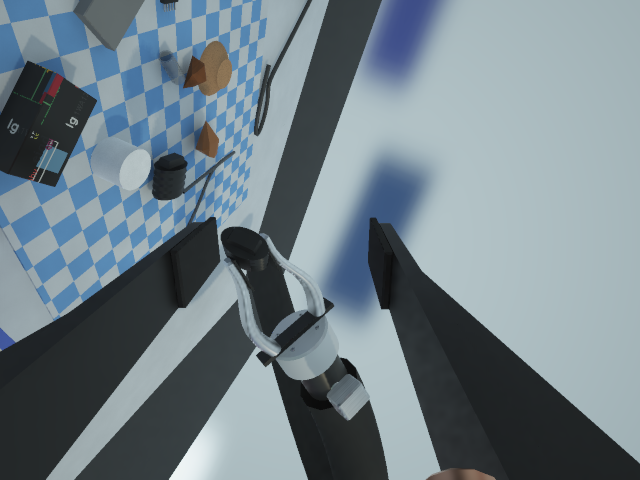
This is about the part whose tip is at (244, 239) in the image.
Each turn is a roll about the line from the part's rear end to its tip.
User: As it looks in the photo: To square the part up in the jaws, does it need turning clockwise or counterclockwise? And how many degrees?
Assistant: Clockwise, 24°
